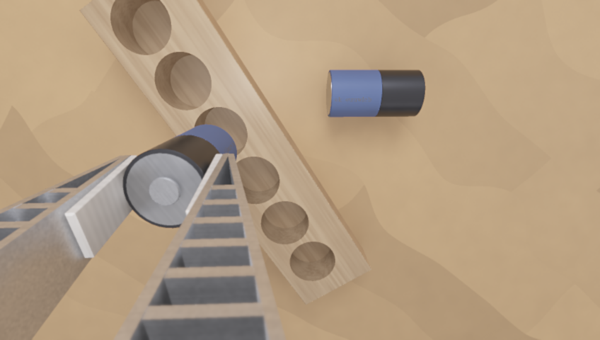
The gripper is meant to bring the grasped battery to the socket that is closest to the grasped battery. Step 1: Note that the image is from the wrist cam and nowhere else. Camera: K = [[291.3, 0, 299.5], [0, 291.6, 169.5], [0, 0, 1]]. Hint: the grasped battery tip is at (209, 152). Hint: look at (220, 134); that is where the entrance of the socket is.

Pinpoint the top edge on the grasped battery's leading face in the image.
(206, 124)

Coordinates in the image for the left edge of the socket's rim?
(193, 134)

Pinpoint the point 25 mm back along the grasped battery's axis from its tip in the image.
(192, 167)

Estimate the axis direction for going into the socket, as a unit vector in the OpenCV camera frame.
[-0.03, -0.29, 0.96]

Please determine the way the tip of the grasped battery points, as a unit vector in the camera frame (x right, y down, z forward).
[-0.03, -0.29, 0.96]

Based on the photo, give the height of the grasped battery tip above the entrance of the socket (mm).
23.9

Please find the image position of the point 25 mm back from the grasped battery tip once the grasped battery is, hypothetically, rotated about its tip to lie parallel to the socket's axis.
(192, 167)

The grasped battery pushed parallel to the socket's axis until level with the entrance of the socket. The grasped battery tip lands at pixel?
(221, 141)

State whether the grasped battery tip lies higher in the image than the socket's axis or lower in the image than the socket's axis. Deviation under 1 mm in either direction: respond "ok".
lower

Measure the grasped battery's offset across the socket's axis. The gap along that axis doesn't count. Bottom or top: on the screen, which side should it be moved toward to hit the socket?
top

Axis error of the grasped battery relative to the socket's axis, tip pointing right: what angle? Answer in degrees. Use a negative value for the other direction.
0.0

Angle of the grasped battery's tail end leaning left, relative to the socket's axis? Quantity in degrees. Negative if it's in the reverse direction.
0.0
